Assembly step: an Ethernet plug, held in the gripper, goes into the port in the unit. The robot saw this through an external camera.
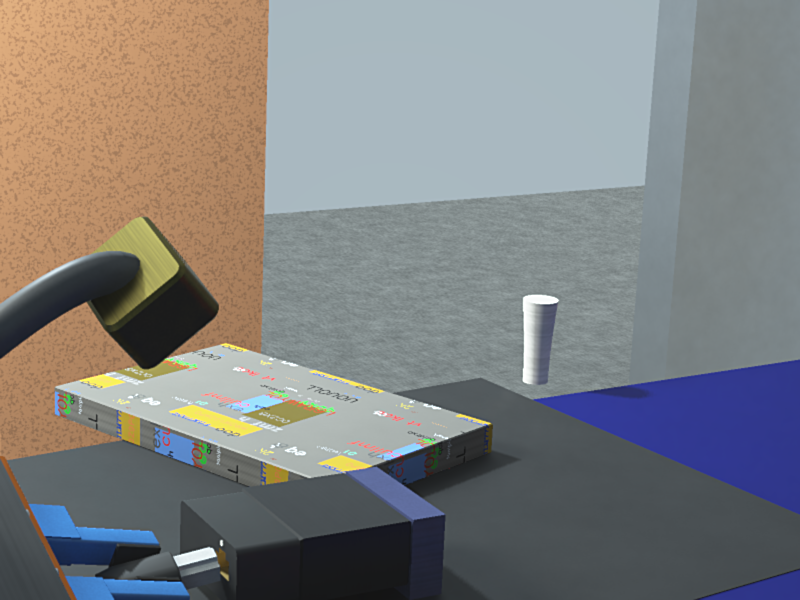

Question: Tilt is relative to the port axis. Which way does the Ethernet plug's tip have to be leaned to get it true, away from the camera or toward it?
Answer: Away

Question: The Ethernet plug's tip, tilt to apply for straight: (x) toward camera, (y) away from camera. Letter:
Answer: y

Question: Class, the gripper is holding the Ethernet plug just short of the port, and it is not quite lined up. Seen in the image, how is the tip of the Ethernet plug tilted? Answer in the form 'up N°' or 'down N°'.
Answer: up 5°

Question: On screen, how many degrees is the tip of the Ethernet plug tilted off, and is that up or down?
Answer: 5°, up

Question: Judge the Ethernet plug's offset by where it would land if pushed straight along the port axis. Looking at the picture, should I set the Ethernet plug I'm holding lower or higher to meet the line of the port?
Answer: lower

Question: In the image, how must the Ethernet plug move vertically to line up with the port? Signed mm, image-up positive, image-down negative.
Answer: -1.0 mm

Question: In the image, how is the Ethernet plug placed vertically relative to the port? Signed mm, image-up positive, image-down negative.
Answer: +1.0 mm
